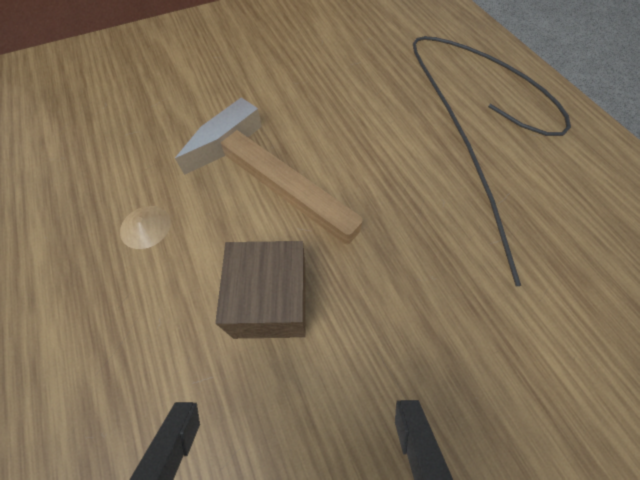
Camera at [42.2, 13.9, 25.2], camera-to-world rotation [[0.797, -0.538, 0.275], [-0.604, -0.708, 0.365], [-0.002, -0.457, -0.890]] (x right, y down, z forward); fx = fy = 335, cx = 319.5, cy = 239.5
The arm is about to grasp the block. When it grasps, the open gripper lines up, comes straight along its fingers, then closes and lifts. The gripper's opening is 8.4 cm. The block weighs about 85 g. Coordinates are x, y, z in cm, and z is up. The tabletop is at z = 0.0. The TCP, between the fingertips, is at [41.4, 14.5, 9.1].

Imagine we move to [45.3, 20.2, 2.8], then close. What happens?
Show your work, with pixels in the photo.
Open fingertips: [240, 300] and [362, 298]
Their height above the table: 2.8 cm
Way in: a finger hits the block at [228, 323].
Answer: A finger hits the block on the way in.

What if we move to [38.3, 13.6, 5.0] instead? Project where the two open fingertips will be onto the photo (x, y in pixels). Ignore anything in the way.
[179, 469] and [346, 467]

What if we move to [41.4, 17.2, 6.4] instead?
[190, 366] and [349, 364]

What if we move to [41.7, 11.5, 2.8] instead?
[264, 455] and [412, 453]

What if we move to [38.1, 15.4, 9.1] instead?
[116, 447] and [321, 445]

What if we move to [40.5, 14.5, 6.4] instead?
[200, 425] and [371, 423]

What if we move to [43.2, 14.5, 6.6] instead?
[246, 388] and [411, 387]

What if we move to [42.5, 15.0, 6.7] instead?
[229, 386] and [394, 385]

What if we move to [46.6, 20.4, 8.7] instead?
[235, 251] and [389, 250]
